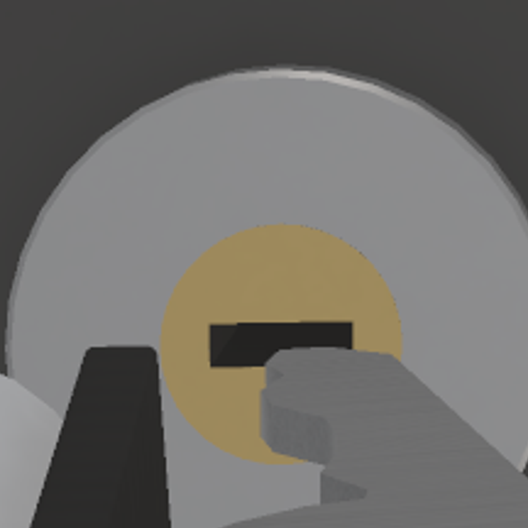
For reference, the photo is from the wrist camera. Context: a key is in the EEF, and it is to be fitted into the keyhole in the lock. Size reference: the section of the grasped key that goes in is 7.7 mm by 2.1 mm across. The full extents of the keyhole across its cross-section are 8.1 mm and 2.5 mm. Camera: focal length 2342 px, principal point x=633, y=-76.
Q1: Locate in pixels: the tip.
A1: x=303, y=369
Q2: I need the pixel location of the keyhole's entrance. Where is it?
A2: x=281, y=344
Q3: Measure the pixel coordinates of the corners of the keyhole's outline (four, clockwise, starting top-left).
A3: x=209, y=323, x=353, y=320, x=353, y=365, x=209, y=367
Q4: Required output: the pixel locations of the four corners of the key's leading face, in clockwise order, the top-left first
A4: x=279, y=349, x=326, y=346, x=326, y=388, x=280, y=391
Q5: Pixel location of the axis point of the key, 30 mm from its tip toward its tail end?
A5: x=436, y=521
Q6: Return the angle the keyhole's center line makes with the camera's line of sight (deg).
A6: 12 degrees
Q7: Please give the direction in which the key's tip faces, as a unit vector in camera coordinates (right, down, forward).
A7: [-0.30, -0.01, 0.95]
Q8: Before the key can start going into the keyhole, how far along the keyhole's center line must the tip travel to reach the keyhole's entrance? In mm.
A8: Can't tell exactly from nearly end-on: probably 13 to 28 mm. A look from the side would settle it.
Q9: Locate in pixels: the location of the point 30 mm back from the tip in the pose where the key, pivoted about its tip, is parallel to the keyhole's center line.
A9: x=227, y=527
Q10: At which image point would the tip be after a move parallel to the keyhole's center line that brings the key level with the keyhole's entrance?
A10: x=331, y=311
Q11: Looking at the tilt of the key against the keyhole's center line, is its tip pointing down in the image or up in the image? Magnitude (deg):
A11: 0 degrees
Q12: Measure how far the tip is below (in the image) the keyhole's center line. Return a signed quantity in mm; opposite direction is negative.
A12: -1.8
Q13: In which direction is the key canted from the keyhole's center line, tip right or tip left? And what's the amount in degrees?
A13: Left, 15 degrees
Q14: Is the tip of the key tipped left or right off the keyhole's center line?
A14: Left
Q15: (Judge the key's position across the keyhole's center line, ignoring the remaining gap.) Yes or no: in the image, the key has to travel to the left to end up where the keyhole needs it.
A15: Yes
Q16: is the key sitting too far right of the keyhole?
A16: yes
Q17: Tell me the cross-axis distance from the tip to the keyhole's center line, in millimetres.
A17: 3.4 mm
